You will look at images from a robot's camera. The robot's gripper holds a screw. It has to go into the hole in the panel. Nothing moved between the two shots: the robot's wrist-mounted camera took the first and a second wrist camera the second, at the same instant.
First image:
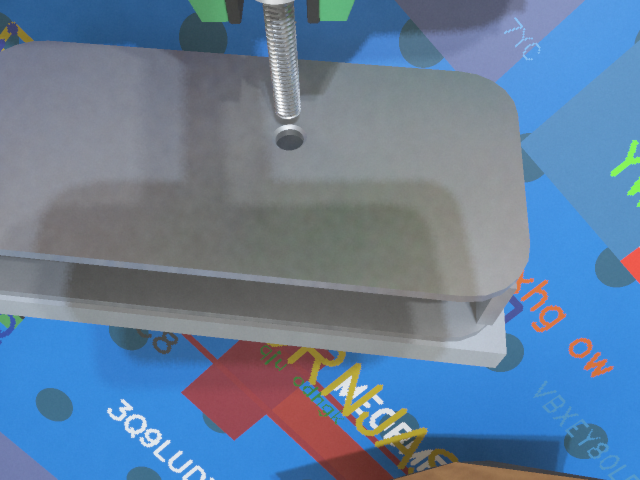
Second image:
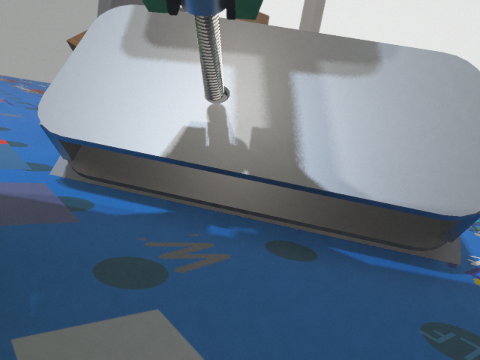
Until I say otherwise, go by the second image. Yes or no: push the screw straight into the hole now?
No. Move the screw 0.0007 m right and 0.0035 m away from the camera. Then guide it straight in.
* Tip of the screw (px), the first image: (288, 110)
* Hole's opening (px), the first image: (289, 137)
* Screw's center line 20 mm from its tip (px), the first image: (279, 16)
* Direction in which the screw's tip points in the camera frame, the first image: [0.01, 0.51, 0.86]
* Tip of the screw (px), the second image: (214, 94)
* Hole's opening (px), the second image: (217, 94)
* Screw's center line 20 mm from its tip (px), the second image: (207, 24)
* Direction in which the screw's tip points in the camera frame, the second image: [0.01, 0.51, 0.86]
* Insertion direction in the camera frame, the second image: [0.01, 0.51, 0.86]
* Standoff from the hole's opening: 0.0035 m
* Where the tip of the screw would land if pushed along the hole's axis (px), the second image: (215, 104)
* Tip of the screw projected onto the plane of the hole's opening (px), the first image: (289, 123)
